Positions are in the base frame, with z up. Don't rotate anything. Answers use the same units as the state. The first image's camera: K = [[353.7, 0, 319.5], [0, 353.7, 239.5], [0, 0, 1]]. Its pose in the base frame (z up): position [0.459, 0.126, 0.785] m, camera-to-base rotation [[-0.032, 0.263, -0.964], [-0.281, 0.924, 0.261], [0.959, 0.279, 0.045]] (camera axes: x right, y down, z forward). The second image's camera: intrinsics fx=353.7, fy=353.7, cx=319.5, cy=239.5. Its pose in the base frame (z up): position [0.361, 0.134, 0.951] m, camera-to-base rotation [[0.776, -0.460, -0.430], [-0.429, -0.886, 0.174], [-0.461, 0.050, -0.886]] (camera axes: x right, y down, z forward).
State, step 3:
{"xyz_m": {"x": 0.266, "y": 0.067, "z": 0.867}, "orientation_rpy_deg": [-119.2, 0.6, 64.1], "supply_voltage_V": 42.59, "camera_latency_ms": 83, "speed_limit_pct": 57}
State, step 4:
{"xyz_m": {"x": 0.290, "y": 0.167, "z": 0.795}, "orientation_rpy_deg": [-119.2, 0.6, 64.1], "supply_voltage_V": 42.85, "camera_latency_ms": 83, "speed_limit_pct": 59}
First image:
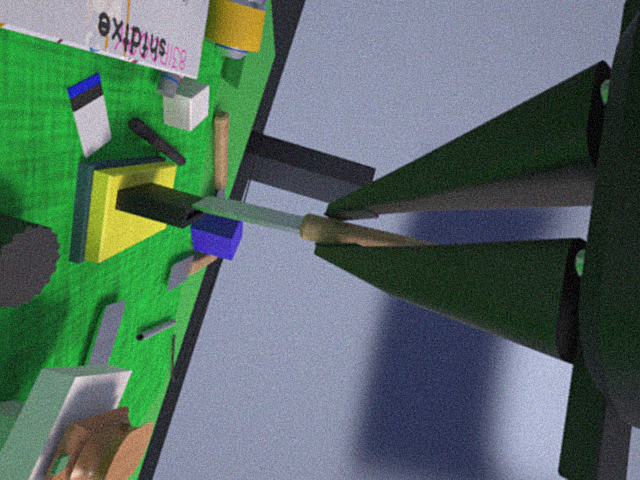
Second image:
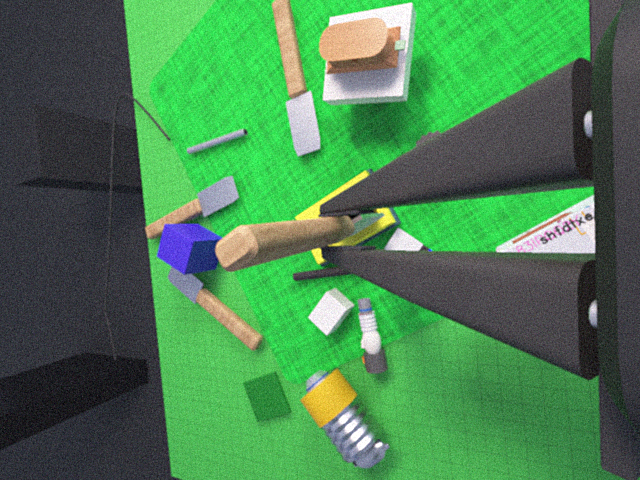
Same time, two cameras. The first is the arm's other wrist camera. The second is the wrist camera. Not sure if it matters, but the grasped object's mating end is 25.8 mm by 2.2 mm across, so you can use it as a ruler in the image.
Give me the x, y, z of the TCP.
{"x": 0.290, "y": 0.167, "z": 0.795}
